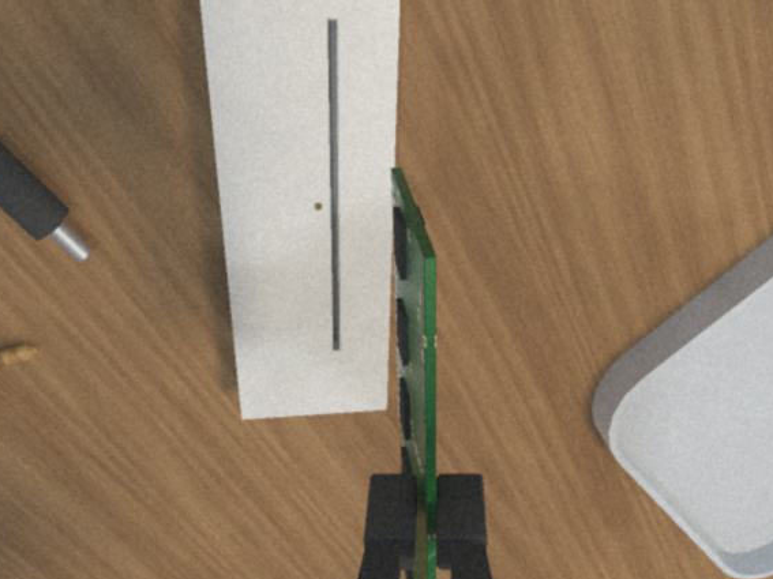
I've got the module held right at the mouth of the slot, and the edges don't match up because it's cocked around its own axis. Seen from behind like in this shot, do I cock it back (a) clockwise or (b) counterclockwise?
a

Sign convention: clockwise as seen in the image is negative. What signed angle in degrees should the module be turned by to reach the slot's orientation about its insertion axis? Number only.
-4

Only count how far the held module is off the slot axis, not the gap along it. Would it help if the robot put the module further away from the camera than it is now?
No

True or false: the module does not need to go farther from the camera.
True

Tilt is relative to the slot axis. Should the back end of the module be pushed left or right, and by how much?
Right, 3°
